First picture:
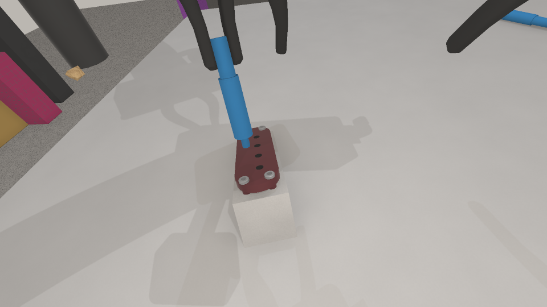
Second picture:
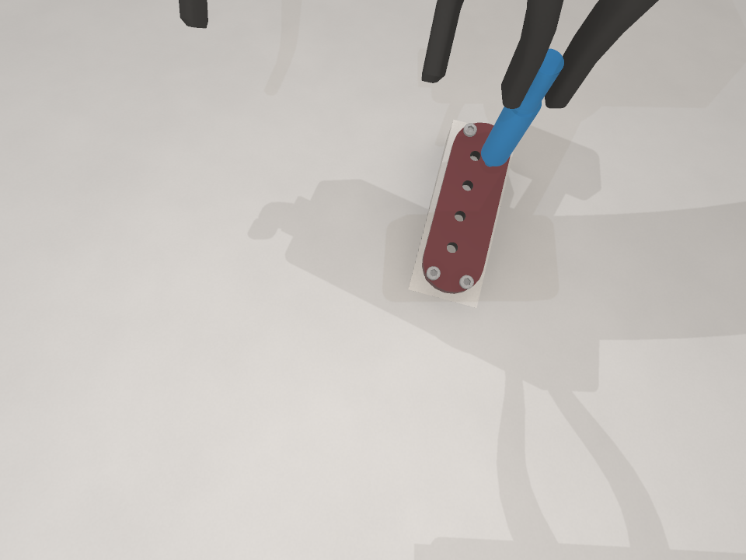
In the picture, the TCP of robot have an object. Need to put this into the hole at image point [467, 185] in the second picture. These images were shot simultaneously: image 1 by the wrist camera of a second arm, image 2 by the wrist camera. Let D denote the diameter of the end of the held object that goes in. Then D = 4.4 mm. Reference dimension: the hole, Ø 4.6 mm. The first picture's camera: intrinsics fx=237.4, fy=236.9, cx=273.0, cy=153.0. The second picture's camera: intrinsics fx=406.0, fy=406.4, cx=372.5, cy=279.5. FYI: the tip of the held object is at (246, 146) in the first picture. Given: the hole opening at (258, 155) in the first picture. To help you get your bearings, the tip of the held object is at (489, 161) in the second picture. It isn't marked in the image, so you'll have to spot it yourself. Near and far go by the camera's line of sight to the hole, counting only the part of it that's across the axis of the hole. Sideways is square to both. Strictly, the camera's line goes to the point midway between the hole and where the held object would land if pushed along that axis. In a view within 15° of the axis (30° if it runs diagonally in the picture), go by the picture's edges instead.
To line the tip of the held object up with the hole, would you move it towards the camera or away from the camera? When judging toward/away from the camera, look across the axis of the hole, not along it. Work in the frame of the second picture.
towards
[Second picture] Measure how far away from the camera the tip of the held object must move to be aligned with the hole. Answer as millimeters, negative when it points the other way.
-8
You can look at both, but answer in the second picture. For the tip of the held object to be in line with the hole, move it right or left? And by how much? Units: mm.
left, 3 mm
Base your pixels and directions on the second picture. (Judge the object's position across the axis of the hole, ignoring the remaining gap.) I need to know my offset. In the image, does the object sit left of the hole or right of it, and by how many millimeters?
Right of it, 3 mm
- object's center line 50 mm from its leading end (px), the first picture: (221, 52)
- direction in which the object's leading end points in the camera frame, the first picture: [0.17, 0.86, 0.49]
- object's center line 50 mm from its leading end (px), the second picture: (539, 78)
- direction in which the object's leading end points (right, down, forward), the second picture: [0.01, 0.17, 0.99]
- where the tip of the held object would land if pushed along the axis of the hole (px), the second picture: (482, 173)
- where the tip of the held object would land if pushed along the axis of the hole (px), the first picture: (250, 162)
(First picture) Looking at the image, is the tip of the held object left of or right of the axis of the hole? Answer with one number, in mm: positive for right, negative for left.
-5
